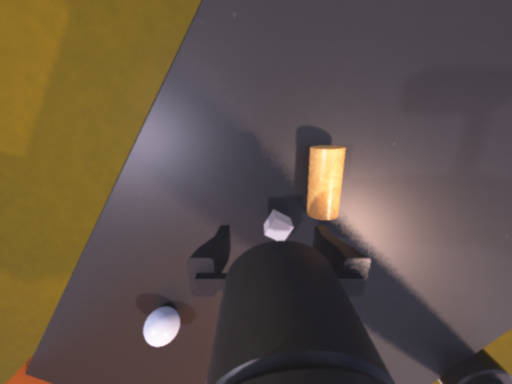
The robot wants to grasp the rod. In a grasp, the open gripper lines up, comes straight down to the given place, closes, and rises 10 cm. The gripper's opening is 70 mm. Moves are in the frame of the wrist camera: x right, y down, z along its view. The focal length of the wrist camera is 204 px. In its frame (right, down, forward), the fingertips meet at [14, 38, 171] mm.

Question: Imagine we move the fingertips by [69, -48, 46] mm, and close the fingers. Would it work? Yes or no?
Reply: Yes

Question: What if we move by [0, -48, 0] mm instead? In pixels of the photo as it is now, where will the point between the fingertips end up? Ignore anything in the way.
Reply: [272, 180]

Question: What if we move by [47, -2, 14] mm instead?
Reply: [322, 232]

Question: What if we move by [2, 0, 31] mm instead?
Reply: [271, 230]
